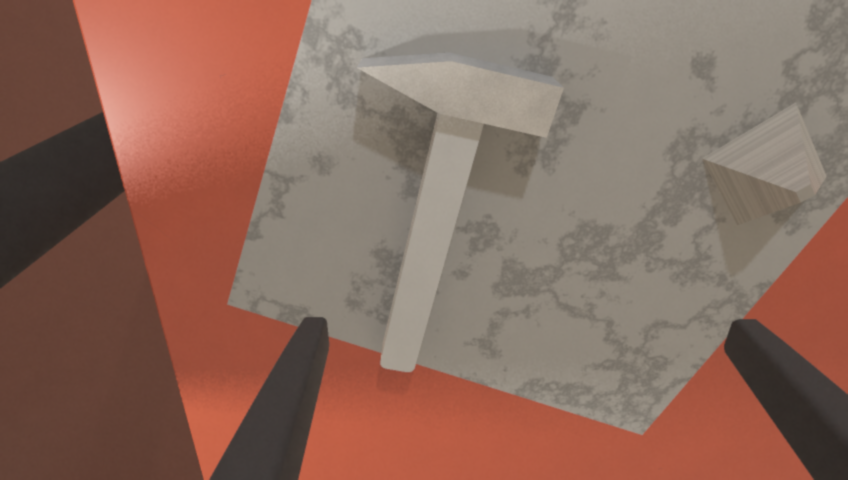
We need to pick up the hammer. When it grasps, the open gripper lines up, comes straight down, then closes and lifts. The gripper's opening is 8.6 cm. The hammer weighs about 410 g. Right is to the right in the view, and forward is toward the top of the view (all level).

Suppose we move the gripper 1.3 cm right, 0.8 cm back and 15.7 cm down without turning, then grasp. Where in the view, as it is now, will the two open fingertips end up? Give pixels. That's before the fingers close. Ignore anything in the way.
(410, 141) and (588, 141)

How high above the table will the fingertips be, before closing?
3.1 cm

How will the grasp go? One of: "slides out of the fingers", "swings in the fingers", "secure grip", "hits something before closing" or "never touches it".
never touches it

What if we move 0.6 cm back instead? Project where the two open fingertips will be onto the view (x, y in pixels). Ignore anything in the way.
(330, 353) and (720, 355)
